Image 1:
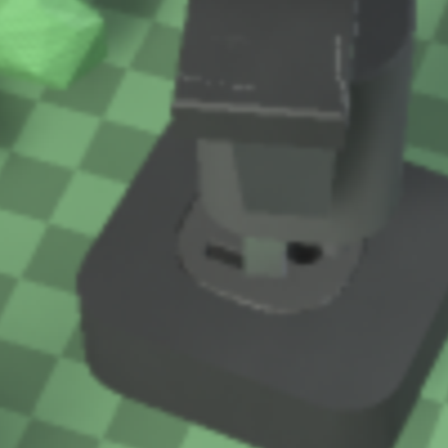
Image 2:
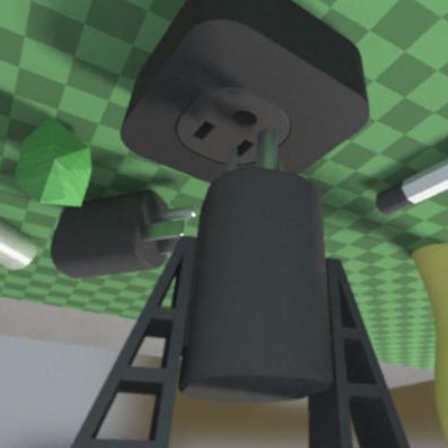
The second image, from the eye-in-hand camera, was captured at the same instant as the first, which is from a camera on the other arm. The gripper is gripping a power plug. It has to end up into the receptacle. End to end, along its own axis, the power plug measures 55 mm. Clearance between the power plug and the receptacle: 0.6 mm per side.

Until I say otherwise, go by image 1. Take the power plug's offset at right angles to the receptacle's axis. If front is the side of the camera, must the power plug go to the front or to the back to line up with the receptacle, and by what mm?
To the back, 7 mm.

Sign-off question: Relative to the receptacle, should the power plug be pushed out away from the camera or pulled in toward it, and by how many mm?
Out away from the camera, 7 mm

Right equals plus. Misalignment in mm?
5 mm

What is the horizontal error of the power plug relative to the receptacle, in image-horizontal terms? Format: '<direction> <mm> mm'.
right 5 mm

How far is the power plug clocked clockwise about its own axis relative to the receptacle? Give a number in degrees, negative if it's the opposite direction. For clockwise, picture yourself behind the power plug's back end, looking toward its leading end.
-19

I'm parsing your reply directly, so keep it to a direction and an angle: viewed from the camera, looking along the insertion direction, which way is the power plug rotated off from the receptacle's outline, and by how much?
counterclockwise 19°
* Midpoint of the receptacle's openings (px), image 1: [271, 237]
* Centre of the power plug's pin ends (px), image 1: [299, 244]
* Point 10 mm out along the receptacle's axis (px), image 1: [271, 200]
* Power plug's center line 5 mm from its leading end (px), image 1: [299, 225]
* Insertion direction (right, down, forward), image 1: [-0.01, 0.54, 0.84]
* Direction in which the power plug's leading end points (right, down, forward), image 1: [0.00, 0.53, 0.85]
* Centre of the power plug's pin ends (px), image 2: [260, 147]
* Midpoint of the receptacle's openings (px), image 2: [232, 130]
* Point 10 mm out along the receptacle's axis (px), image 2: [229, 160]
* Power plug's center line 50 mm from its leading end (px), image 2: [253, 358]
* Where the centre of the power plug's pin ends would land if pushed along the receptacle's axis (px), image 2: [261, 124]
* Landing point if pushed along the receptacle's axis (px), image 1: [298, 272]
